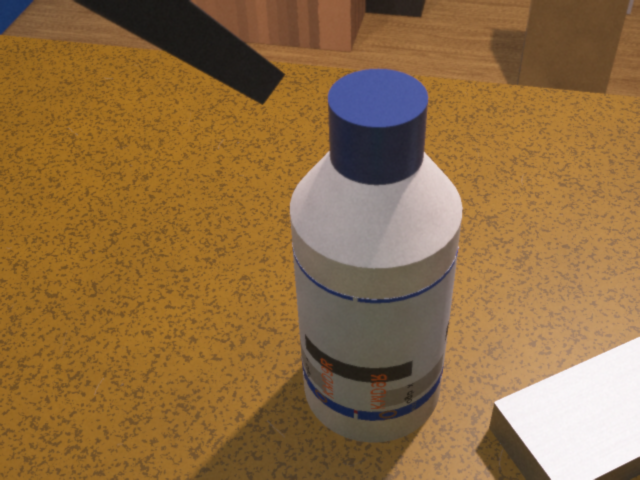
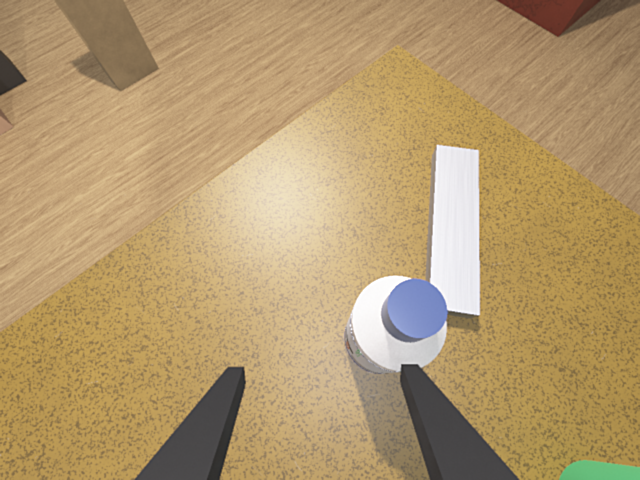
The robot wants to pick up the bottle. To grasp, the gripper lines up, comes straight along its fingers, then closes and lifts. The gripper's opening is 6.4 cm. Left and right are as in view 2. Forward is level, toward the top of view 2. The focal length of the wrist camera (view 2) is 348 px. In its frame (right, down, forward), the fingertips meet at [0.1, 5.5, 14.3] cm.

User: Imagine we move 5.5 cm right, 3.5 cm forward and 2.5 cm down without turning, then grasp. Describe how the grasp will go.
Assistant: It's held firmly, and lifts cleanly.

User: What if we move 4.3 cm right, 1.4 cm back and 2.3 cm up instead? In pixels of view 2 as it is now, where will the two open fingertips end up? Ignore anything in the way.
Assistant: [355, 418] and [546, 415]

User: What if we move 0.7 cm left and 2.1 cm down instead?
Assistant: [240, 375] and [377, 373]
